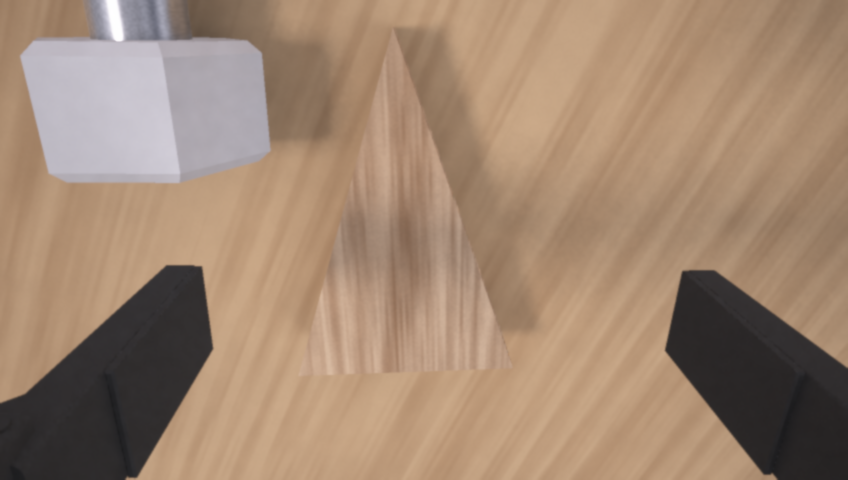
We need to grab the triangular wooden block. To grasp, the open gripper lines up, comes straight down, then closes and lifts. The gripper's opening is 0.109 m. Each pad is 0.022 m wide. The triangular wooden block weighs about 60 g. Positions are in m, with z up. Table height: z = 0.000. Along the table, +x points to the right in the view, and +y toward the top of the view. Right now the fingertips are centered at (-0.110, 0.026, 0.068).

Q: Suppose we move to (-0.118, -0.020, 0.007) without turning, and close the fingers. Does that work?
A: Yes.

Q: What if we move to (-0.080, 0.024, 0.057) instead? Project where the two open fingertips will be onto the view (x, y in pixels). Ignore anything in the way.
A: (344, 289) and (765, 292)

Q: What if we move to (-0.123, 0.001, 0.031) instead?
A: (214, 322) and (563, 324)

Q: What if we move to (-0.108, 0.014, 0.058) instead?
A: (232, 330) and (653, 332)

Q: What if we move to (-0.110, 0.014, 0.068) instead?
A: (215, 351) and (664, 353)

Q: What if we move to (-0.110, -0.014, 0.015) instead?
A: (275, 337) and (586, 338)

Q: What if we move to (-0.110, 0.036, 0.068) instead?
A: (201, 267) and (679, 271)

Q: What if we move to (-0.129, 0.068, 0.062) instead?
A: (93, 119) and (604, 129)
